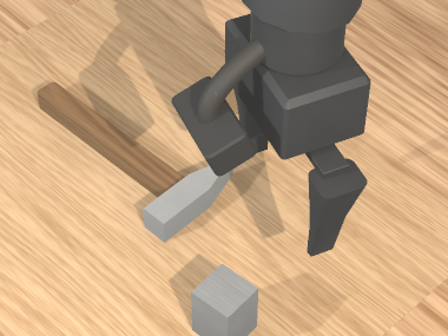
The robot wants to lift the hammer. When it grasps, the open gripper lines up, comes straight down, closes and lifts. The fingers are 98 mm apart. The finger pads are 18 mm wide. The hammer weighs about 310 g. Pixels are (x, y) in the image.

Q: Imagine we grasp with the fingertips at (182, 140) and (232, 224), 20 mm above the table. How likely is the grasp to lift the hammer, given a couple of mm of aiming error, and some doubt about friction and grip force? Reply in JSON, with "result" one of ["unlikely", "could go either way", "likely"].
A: {"result": "likely"}
